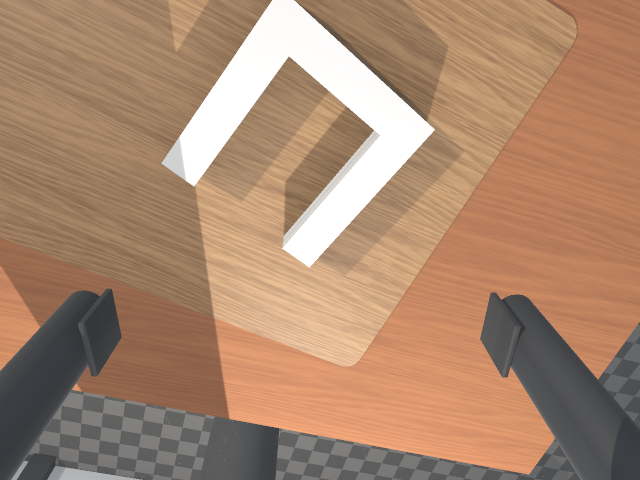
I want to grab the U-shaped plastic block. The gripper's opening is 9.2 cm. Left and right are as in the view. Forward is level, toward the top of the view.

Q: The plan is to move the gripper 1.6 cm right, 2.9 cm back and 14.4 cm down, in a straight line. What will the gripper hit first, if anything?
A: Nothing
